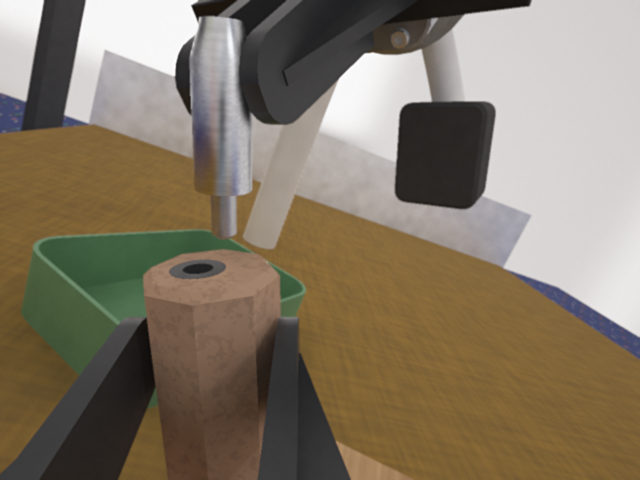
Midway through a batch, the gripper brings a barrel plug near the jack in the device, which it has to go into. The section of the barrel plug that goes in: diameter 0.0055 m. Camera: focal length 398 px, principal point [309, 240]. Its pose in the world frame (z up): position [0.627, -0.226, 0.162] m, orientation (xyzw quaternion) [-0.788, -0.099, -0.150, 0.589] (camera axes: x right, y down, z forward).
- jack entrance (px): [198, 268]
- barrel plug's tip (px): [224, 236]
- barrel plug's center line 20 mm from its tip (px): [223, 146]
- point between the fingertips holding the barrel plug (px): [220, 99]
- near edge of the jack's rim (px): [197, 274]
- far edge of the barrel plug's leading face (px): [223, 233]
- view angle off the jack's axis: 70°
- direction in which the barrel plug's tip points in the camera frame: [-0.07, 0.93, 0.37]
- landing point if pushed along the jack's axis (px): [225, 254]
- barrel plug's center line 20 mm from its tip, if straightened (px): [218, 145]
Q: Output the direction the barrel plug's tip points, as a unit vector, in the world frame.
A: [0.29, 0.09, -0.95]
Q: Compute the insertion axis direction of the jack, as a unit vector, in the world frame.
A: [0.35, 0.00, -0.94]
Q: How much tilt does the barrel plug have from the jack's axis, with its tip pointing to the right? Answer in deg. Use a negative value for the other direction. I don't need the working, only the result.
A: -3
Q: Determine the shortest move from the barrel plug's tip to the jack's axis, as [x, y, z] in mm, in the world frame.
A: [-3.7, -9.1, -1.4]
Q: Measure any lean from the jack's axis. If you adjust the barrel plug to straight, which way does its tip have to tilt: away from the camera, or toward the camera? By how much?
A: Toward the camera, 6 degrees
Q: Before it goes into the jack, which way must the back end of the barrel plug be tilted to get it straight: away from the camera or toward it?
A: The back end must be tilted 6° away from the camera.
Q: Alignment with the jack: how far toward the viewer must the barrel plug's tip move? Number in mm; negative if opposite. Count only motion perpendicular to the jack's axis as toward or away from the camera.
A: 8.0
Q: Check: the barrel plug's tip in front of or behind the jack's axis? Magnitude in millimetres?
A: 8.0 mm behind
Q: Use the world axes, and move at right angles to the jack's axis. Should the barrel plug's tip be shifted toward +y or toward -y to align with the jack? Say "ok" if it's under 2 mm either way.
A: -y
